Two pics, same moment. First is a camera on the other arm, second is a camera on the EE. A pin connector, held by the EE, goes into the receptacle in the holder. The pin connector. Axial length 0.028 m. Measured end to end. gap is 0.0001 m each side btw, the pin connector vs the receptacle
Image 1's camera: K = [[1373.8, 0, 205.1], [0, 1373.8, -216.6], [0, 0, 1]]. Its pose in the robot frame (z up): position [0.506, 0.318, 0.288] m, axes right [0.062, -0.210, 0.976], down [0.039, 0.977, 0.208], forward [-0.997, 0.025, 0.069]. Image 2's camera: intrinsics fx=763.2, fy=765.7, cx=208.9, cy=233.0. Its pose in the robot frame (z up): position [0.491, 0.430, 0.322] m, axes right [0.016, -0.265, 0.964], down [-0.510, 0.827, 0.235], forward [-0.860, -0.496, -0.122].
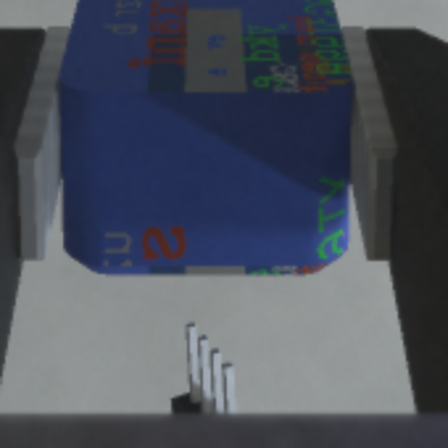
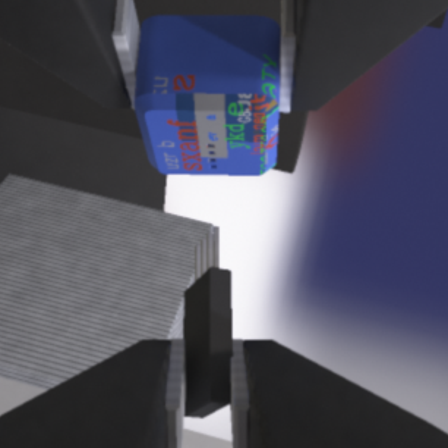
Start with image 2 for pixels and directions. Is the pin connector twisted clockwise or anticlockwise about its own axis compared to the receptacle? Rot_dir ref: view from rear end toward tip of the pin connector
Clockwise
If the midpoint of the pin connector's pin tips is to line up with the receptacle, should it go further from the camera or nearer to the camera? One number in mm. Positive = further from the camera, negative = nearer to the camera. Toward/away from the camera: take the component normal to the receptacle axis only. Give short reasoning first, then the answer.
Image 2: tip at x=206, y=236, receptacle at x=212, y=156
Image 1: tip at x=208, y=344, receptacle at x=209, y=182
Let g be the gap along the axis, d the offset away from image 2's camera, and s the offset to the right in image 2
s ≈ -0.2 mm
In image 2 it looks 12.7 mm out along the axis: 0.89 g + 0.46 d = 12.7
In image 1 it looks 14.0 mm out along the axis: 0.89 g - 0.46 d - 0.04 s = 14.0
Solving: g = 15.0 mm, d = -1.4 mm
Answer: 1.4
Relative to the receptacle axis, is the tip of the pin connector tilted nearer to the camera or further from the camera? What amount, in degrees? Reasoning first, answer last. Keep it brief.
Tip at x=206, y=236
20 mm back along its center line: x=207, y=358
If it were straight, that would be at x=200, y=360
The difference has a component of 1.8 px nearer to the camera
At about 1.44 px/mm, that's 1.8 / 1.44 = 1.2 mm
Its rear end leans asin(1.2 / 20) = 3° that way, so its tip points further from the camera
Answer: Further, 3°
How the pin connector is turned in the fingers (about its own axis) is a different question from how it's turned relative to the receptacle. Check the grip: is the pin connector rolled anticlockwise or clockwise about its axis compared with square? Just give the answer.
Clockwise
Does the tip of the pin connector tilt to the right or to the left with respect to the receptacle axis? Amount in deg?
Left, 3°
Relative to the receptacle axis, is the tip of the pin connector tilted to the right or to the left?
Left
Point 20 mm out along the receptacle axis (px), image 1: x=209, y=384
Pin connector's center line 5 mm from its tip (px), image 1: x=211, y=396
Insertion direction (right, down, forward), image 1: [0.00, -0.98, -0.20]
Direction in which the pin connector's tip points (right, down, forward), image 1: [-0.05, -0.99, -0.14]
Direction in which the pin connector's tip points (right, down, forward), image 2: [0.00, -0.91, 0.42]
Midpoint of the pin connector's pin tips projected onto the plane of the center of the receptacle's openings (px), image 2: x=211, y=152
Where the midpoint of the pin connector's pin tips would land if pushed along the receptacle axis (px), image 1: x=208, y=190
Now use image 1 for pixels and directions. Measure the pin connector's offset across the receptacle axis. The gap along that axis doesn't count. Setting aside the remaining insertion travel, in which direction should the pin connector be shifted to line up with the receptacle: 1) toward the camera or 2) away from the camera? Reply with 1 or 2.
2
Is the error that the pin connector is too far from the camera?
No
